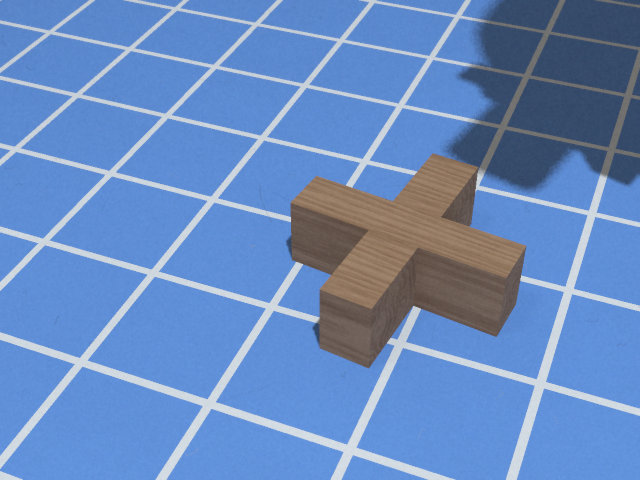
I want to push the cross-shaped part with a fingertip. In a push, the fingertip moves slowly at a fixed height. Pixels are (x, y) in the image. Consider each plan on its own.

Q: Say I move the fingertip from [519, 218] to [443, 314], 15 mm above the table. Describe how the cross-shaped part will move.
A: It slides, and turns clockwise by about 50° (seen from above).

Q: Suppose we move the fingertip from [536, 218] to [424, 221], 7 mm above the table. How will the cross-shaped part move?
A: It slides, and turns counterclockwise by about 30° (seen from above).

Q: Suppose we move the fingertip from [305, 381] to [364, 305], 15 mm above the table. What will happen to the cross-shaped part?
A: It slides along with almost no turn.
